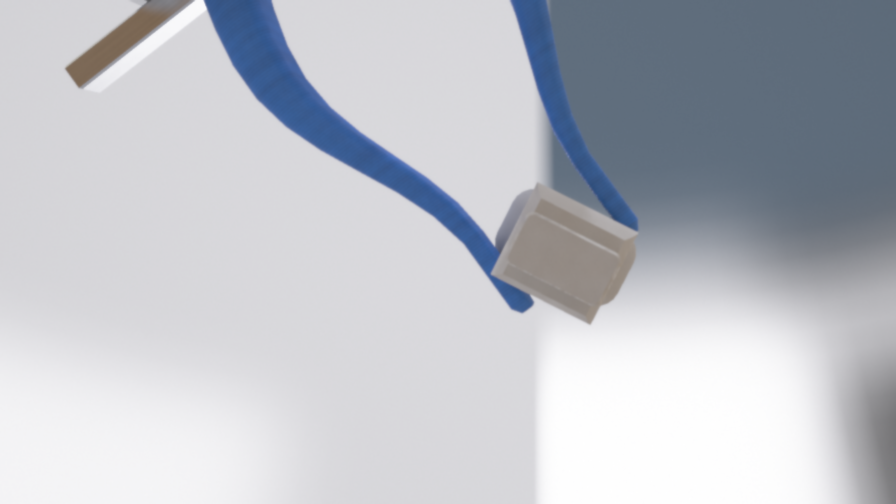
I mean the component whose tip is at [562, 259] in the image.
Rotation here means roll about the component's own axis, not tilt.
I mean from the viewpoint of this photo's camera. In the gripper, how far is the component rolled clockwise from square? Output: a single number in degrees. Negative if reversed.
-27
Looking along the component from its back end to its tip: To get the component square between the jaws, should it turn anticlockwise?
yes
